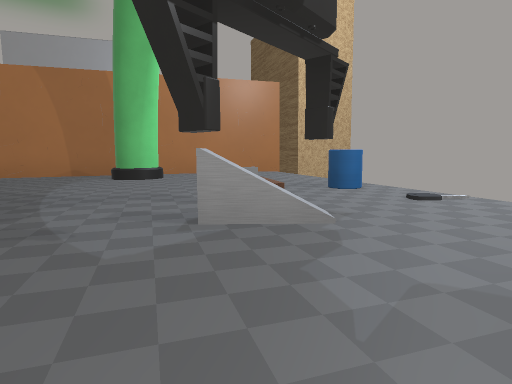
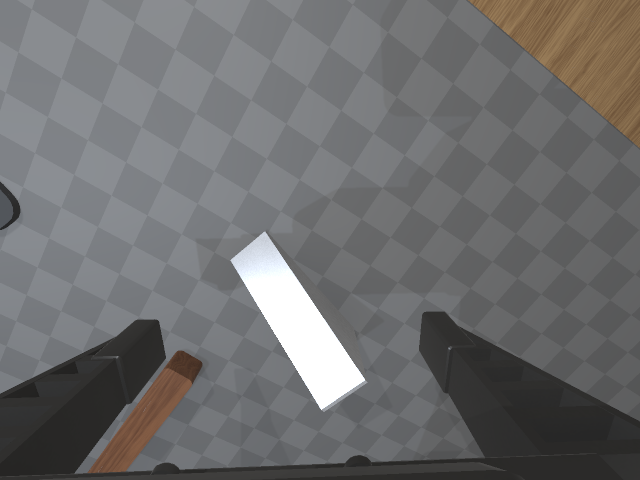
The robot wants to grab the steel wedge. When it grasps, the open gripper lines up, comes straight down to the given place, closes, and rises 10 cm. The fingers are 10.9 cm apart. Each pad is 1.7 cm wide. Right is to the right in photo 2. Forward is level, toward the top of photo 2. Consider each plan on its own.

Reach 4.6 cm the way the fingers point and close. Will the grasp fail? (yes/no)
no

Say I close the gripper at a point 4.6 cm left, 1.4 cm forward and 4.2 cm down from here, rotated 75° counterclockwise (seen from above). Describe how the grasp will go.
The fingers miss it, and close on air.

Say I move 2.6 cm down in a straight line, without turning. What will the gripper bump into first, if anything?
Nothing

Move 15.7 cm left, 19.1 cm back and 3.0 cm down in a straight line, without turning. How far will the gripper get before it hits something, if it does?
About 6.0 cm

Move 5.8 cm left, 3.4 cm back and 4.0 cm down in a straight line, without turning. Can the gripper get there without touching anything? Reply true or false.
false

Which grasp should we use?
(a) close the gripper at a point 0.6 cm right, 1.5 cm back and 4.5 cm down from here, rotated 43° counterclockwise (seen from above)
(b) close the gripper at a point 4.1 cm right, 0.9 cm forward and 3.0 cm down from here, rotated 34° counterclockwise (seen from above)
(a)

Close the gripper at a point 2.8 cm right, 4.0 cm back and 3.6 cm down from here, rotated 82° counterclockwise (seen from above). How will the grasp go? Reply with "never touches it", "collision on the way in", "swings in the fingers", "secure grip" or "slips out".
slips out

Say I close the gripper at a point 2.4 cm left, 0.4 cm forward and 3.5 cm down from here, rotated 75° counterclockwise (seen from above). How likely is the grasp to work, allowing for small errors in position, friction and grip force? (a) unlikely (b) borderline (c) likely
a

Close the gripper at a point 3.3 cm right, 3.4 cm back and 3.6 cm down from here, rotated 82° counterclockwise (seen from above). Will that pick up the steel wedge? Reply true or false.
false

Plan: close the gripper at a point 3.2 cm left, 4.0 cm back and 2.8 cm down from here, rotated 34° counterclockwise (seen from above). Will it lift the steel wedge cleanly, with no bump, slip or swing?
No.

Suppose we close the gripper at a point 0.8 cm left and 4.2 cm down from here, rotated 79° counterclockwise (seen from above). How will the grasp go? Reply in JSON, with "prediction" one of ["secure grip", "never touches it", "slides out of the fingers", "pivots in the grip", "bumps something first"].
{"prediction": "slides out of the fingers"}

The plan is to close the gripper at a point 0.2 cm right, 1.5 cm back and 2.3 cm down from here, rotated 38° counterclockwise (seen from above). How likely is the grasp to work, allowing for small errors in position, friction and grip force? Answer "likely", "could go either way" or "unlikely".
could go either way
